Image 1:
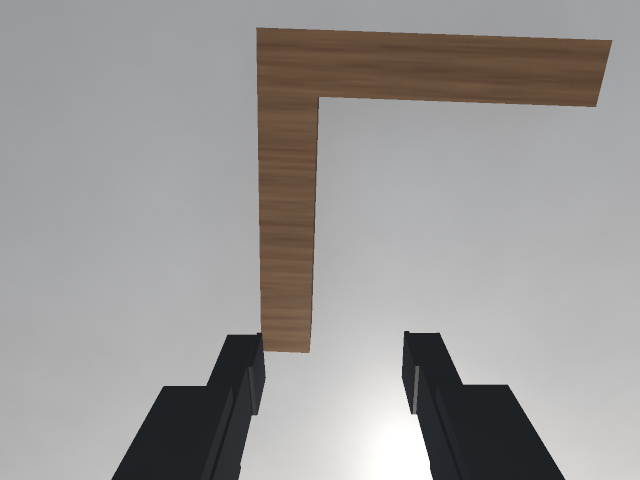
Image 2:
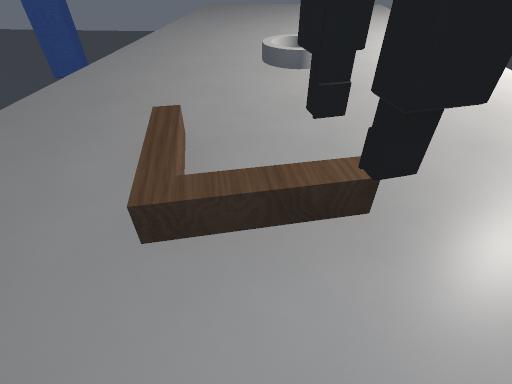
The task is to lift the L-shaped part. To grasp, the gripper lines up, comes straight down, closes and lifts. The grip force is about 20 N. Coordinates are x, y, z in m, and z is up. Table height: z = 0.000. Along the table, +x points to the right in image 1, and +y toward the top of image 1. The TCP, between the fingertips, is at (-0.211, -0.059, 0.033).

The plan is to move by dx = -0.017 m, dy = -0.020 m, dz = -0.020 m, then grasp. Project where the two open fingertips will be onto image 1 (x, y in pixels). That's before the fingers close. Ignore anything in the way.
(237, 364) and (358, 364)

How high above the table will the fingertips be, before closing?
0.013 m

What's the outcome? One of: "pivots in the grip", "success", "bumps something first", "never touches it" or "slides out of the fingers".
never touches it
